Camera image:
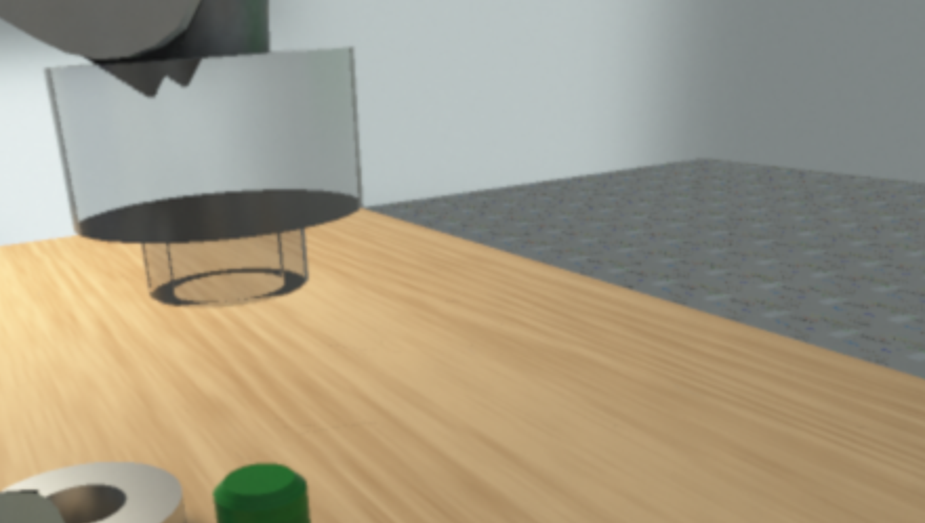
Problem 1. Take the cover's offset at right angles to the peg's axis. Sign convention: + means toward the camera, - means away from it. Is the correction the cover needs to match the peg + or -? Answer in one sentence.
The correction is +.
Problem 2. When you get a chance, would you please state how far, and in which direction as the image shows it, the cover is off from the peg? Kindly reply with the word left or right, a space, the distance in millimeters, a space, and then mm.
left 0.8 mm
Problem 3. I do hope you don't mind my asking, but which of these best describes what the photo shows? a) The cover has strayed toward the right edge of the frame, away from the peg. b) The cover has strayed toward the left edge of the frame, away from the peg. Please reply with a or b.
b
